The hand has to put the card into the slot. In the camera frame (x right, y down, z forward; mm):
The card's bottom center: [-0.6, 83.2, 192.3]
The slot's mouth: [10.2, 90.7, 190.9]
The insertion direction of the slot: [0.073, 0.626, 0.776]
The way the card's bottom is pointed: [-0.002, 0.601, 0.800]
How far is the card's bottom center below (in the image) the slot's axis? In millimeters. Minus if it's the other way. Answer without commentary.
-7
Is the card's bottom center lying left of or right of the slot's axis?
left
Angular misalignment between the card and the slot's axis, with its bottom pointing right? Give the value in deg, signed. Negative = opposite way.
-4
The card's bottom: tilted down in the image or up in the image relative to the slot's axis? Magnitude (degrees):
2° up
